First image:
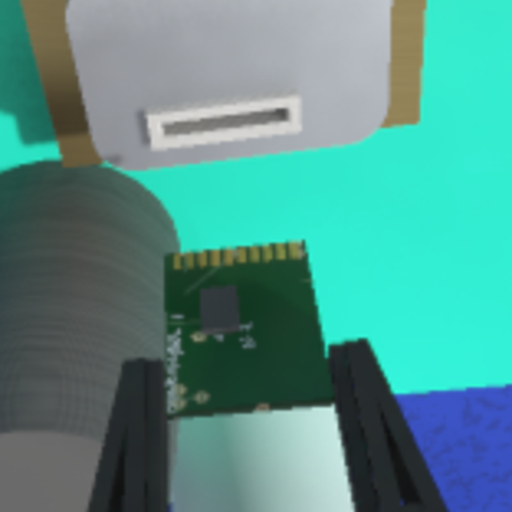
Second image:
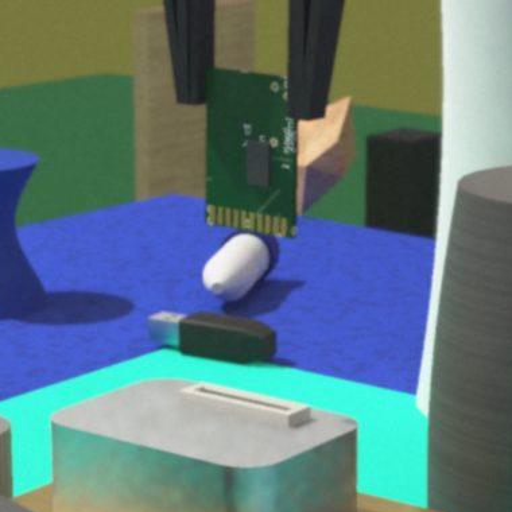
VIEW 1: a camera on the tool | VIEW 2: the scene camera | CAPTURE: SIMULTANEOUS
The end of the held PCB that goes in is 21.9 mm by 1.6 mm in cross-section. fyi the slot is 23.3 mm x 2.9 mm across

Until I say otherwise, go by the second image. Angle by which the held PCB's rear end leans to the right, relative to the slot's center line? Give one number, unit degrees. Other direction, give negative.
0.8

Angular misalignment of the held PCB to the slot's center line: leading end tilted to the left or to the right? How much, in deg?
0.8° left

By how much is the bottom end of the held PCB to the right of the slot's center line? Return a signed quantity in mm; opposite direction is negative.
1.2

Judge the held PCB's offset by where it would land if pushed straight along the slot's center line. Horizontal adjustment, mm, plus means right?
-1.2 mm

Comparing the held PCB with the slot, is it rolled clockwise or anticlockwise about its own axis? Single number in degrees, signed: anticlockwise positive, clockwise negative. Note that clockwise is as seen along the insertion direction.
-0.7

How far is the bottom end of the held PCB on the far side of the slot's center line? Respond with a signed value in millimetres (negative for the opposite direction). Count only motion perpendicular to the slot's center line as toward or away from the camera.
0.2
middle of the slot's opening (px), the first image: [224, 123]
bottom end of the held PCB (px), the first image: [234, 250]
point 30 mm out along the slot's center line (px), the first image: [237, 225]
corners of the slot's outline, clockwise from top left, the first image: [161, 125], [287, 108], [288, 122], [163, 138]
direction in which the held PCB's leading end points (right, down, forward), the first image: [0.00, -0.67, 0.75]
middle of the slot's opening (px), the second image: [244, 398]
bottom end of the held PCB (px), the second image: [250, 230]
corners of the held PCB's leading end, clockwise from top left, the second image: [205, 223], [209, 222], [296, 238], [291, 239]
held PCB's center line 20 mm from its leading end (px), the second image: [251, 132]
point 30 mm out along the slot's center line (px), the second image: [244, 255]
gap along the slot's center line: 35.0 mm
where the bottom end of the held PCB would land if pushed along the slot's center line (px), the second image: [250, 397]
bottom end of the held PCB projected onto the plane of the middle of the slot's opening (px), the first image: [220, 128]
